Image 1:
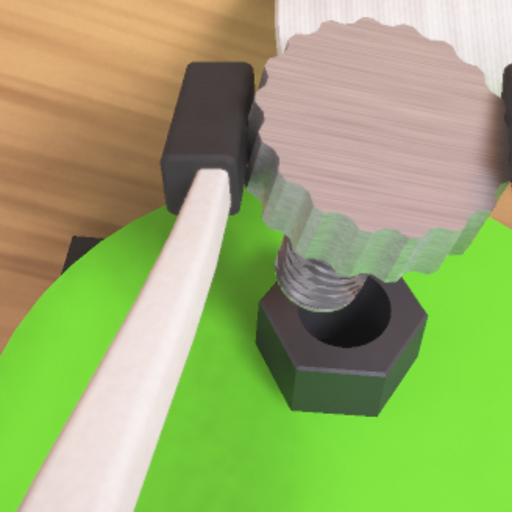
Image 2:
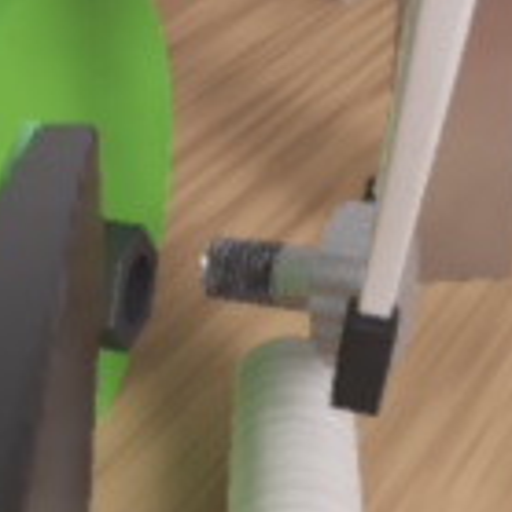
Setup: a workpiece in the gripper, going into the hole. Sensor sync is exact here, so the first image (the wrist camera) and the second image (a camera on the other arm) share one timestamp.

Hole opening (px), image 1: (344, 307)
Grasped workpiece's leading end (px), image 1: (318, 272)
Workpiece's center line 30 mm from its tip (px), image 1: (380, 138)
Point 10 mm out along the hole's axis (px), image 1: (352, 262)
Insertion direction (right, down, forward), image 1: [-0.13, 0.77, 0.63]
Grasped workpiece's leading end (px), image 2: (213, 266)
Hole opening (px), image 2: (137, 289)
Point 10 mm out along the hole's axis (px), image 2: (189, 299)
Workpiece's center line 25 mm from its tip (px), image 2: (343, 284)
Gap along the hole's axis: 13.3 mm
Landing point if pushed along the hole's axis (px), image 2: (144, 254)
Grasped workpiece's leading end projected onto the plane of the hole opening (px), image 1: (309, 333)
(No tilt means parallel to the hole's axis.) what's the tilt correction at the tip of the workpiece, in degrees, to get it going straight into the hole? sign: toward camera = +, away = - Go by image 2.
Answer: +11.8°
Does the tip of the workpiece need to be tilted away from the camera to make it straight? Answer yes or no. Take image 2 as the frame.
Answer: no
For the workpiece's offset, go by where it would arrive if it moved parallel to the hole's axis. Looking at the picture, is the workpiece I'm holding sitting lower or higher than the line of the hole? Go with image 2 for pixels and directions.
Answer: higher
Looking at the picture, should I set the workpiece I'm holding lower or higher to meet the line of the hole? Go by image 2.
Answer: lower
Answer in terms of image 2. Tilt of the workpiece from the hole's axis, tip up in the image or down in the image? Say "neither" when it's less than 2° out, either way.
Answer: neither
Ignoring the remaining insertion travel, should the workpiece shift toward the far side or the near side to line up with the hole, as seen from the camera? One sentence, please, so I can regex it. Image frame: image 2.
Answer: It should shift toward the near side.
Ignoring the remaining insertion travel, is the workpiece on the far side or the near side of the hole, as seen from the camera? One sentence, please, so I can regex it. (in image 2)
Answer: It is on the far side.
